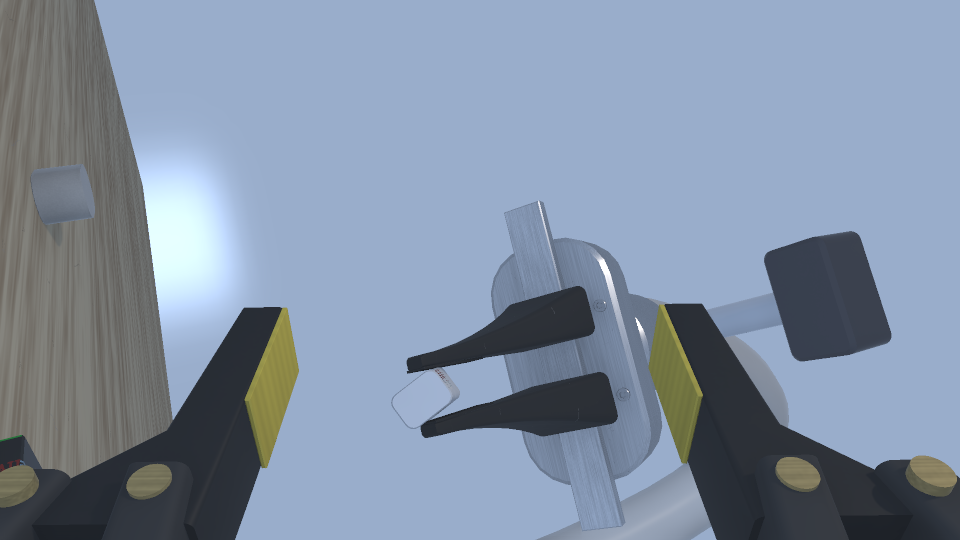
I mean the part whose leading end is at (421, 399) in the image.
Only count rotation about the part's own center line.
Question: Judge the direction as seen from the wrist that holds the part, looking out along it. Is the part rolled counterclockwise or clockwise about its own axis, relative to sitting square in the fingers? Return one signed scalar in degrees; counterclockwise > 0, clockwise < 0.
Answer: -24.6
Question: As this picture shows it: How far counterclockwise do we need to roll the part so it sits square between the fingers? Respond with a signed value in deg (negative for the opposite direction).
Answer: -24.6
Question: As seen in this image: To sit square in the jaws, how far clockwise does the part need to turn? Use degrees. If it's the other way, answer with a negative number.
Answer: 24.6
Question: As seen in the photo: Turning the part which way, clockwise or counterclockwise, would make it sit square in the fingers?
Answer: Clockwise
